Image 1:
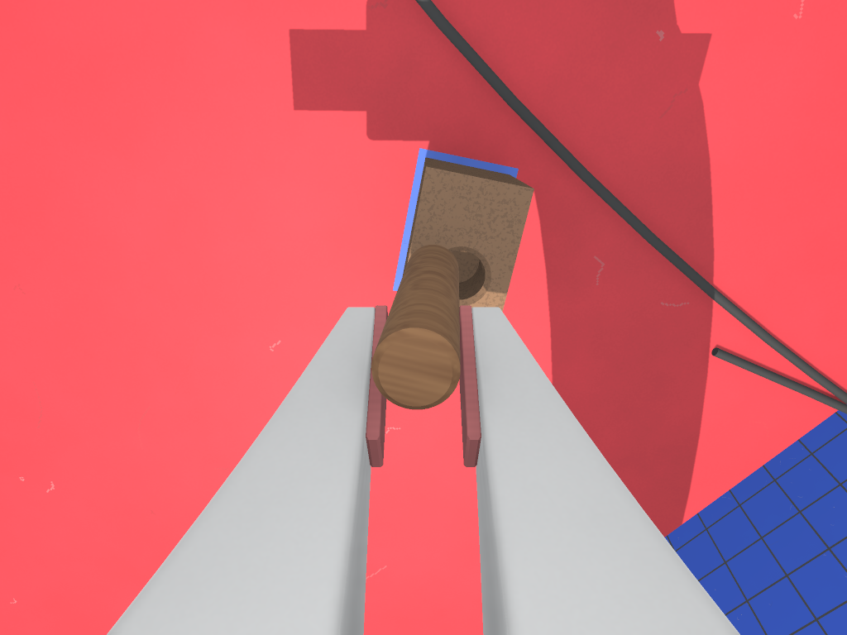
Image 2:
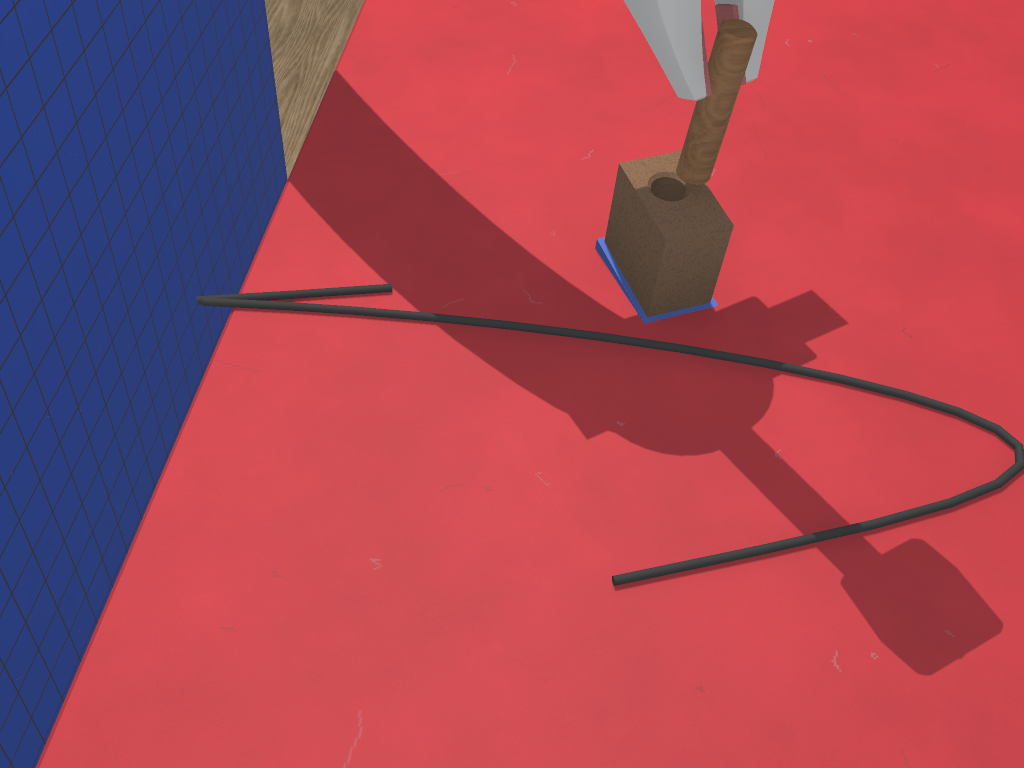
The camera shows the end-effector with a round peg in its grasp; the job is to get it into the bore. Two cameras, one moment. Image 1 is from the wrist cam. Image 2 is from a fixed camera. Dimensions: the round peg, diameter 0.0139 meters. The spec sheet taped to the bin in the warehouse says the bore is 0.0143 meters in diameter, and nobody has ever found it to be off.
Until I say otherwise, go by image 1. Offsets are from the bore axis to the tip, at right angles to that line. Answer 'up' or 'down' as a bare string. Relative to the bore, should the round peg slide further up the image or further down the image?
down

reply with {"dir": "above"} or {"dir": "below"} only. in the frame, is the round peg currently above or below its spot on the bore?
{"dir": "above"}

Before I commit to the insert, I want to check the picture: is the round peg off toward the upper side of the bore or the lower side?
It's off toward the upper side in the picture.

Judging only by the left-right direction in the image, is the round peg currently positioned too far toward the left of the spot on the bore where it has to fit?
Yes

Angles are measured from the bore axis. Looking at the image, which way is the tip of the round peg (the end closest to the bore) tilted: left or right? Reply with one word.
right

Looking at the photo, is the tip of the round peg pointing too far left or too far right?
It's pointing too far right.
